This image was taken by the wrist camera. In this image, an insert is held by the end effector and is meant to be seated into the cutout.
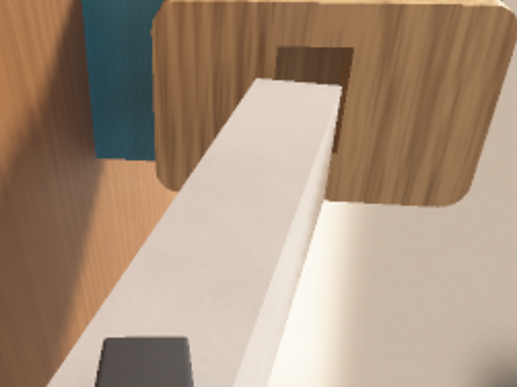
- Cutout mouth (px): [308, 102]
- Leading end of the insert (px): [291, 142]
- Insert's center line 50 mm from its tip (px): [247, 240]
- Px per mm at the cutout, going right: 3.4
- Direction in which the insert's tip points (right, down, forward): [0.34, -0.59, 0.73]
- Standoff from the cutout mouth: 3.24 cm
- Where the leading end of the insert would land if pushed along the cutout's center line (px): [291, 98]
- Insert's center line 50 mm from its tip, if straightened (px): [292, 244]
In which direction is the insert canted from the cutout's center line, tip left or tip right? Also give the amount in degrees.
Right, 10.3 degrees
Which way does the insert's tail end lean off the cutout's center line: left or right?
Left
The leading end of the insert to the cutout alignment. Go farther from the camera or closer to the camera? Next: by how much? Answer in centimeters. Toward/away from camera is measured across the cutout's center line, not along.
Farther, 0.17 cm
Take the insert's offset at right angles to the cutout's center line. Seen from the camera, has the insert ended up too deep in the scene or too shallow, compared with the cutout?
Too shallow
